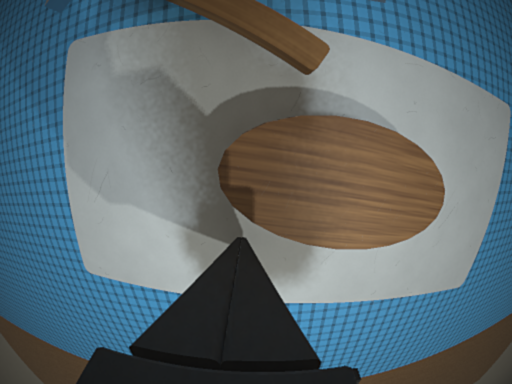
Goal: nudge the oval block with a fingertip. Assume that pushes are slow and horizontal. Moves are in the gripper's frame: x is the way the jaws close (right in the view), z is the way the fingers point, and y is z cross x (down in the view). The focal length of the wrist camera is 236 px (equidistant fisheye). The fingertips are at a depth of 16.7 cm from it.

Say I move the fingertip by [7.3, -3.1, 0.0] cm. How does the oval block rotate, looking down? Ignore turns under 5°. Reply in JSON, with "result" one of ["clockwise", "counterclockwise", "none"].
{"result": "counterclockwise"}

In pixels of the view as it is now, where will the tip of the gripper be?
[345, 204]

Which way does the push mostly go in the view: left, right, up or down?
right

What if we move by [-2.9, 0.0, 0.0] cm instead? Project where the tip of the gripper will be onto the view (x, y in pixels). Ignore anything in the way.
[202, 242]

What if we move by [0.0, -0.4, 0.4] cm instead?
[241, 236]
